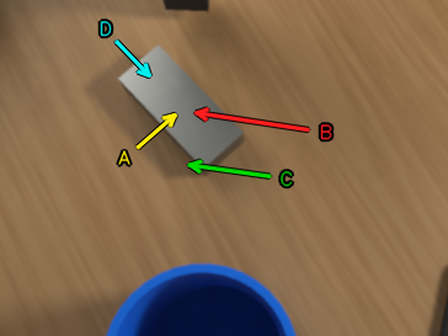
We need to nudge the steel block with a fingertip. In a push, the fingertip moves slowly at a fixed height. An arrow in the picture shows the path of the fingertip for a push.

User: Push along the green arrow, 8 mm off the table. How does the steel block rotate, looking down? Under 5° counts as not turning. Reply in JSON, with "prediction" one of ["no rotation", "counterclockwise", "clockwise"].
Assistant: {"prediction": "clockwise"}
